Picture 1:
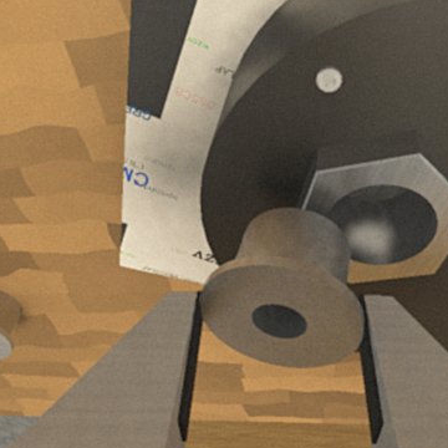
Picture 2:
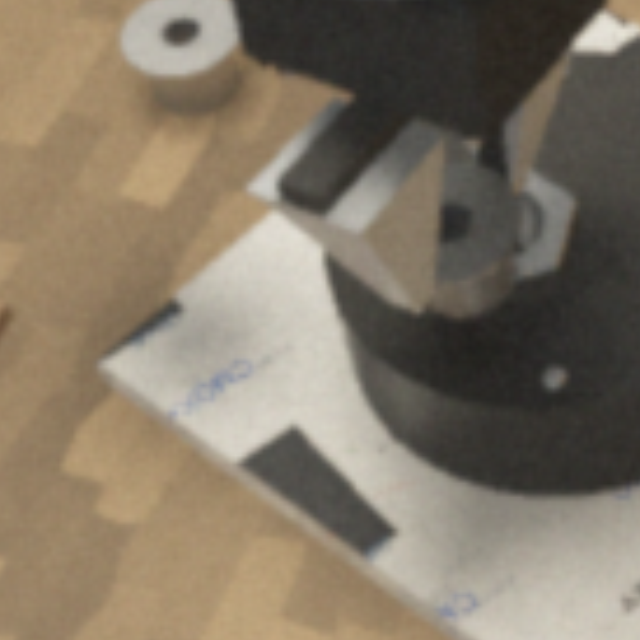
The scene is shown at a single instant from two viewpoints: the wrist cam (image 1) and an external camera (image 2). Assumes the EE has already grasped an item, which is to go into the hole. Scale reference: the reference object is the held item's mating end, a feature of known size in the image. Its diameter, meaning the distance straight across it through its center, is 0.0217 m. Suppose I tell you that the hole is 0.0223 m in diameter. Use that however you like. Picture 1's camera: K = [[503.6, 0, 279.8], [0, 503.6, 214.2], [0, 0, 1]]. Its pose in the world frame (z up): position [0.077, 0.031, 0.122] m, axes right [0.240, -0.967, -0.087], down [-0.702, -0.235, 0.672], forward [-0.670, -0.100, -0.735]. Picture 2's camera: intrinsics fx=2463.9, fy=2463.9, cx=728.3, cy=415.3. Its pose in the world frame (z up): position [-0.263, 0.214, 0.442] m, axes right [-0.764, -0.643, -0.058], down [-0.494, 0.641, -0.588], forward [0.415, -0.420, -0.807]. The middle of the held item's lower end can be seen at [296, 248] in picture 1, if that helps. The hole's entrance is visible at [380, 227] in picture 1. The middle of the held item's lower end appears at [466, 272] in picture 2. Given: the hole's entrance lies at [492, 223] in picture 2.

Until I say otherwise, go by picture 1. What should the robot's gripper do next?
Swing the item's back end 6 degrees to the right, pivoting on its leading end. Move the item 16.7 mm to the right and 2.3 mm nearer to the camera. Then push it straight in.
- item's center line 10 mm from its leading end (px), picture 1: [287, 286]
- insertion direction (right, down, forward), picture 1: [0.09, -0.67, 0.74]
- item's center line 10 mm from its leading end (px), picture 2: [456, 245]
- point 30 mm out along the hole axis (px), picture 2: [472, 126]
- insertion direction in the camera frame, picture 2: [0.06, 0.59, 0.81]
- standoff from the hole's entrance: 3.8 mm
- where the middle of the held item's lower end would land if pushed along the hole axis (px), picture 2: [468, 284]
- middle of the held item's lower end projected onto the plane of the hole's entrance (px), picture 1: [297, 235]
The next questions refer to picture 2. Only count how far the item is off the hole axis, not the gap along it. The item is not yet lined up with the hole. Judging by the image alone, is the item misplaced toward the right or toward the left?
Toward the left
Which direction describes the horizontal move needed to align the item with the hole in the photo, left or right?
Right
